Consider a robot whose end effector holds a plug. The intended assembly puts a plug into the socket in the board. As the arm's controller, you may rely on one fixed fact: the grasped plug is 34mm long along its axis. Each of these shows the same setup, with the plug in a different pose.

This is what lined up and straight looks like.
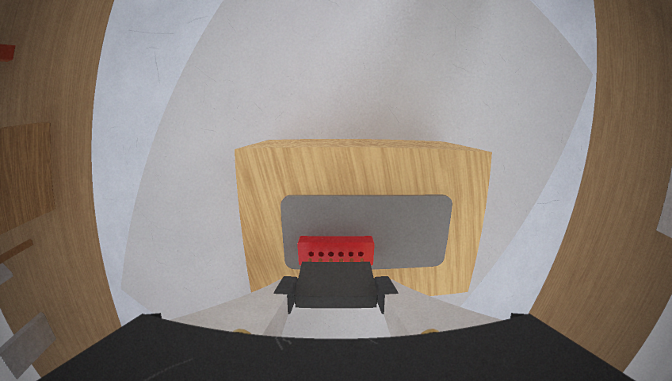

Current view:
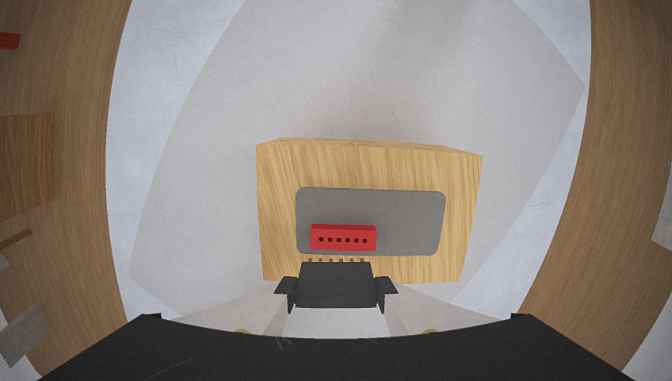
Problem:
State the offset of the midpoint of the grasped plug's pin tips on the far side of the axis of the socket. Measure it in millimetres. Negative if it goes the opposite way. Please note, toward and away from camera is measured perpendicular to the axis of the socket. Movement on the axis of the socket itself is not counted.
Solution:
-1.5
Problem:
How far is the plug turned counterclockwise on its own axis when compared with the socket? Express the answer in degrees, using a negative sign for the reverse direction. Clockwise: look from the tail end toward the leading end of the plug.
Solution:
2
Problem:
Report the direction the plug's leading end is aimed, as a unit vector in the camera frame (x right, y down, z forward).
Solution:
[0.00, -0.25, 0.97]

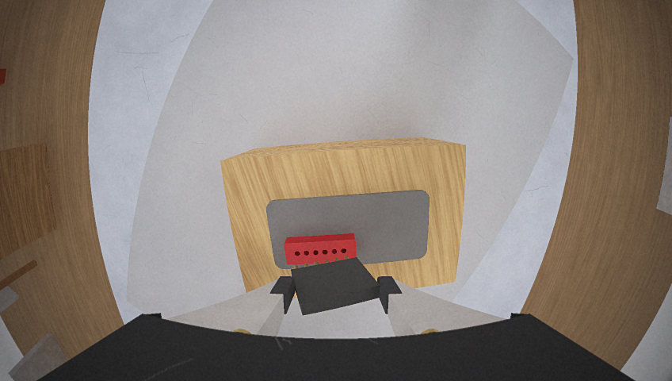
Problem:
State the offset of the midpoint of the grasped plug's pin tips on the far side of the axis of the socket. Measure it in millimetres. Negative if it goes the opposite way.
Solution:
-2.6
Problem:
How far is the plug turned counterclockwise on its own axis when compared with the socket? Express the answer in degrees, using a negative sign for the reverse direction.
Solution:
0
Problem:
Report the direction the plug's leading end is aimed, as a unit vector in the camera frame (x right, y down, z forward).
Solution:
[-0.28, -0.21, 0.94]

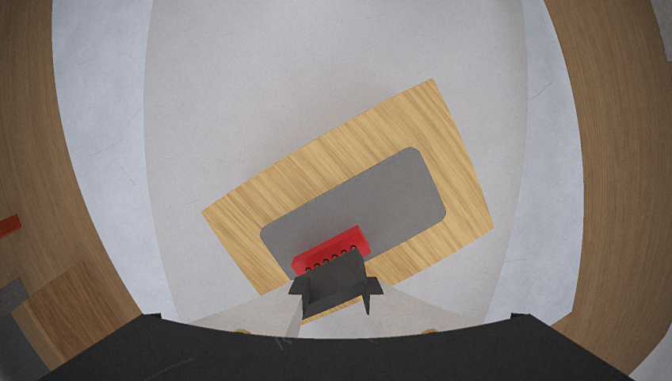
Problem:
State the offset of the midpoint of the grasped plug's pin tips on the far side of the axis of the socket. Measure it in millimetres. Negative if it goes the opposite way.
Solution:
0.0
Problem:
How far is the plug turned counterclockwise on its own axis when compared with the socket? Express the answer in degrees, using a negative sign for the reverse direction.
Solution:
0
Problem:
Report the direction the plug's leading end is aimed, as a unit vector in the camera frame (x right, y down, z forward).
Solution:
[0.00, -0.25, 0.97]

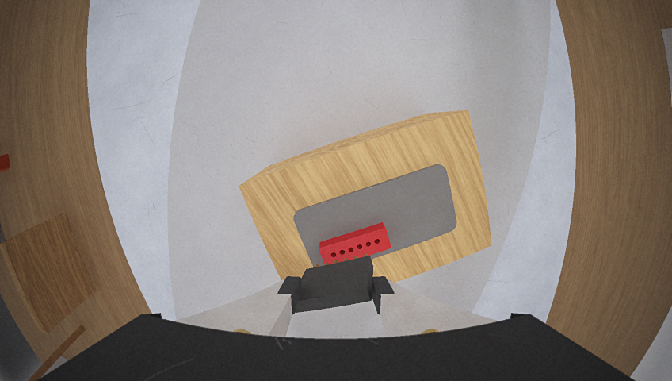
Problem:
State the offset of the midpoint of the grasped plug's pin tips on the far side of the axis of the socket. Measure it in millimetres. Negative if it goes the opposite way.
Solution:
-2.9
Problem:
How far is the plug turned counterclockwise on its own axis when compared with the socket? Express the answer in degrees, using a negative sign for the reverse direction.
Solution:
-1
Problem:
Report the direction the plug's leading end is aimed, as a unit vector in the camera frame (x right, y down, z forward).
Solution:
[0.15, -0.22, 0.96]

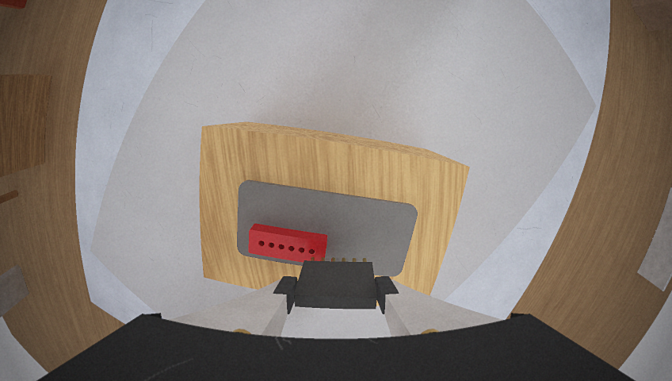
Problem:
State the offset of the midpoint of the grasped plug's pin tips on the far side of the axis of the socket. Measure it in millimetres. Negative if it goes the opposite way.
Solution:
0.4
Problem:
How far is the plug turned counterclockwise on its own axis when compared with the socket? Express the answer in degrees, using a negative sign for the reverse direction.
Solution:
9
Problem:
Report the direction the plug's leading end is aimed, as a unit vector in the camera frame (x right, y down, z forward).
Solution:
[0.05, -0.26, 0.96]

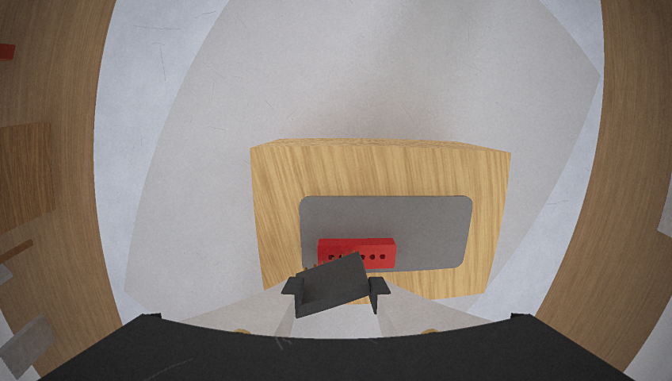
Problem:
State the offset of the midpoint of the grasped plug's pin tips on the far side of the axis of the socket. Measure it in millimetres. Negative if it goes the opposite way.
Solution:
0.4
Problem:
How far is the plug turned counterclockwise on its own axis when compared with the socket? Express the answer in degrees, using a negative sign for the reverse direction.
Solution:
22
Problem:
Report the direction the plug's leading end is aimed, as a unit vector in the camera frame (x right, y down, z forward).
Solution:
[-0.04, -0.23, 0.97]

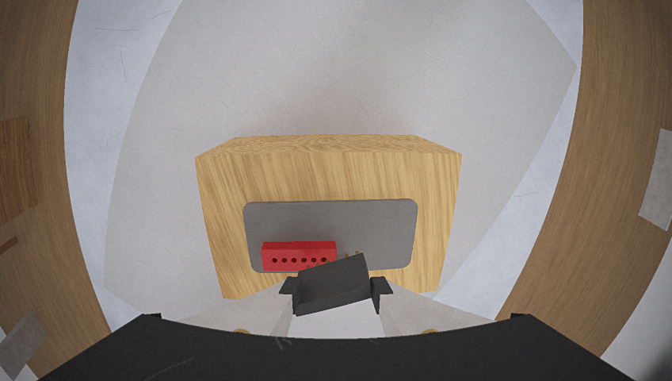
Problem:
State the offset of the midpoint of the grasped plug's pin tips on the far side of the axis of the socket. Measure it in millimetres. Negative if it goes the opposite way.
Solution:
-4.0
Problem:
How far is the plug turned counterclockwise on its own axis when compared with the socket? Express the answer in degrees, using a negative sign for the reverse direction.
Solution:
19
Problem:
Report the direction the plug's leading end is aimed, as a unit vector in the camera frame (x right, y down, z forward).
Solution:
[0.00, -0.25, 0.97]
